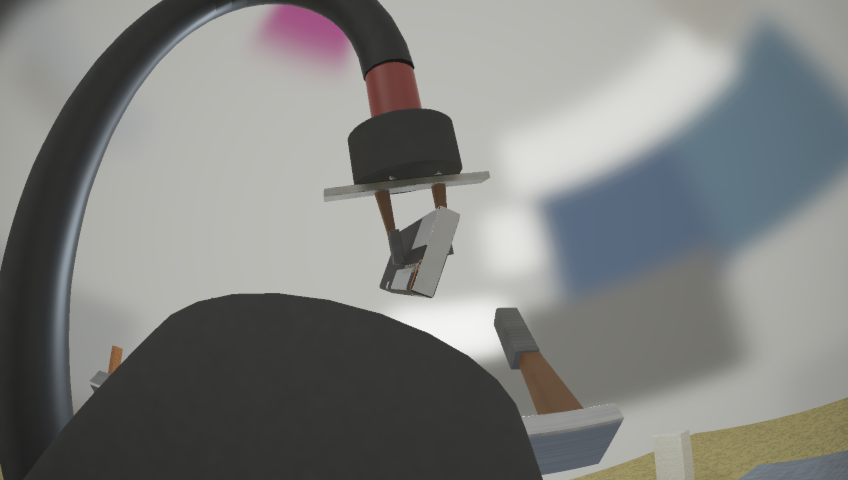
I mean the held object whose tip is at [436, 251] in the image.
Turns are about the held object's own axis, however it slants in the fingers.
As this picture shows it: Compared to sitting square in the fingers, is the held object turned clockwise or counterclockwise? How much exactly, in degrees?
31° clockwise

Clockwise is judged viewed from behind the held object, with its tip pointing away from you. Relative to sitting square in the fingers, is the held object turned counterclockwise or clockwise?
Counterclockwise

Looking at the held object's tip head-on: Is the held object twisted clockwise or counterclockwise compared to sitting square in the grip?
Clockwise

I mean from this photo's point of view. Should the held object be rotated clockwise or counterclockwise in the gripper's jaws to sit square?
Counterclockwise
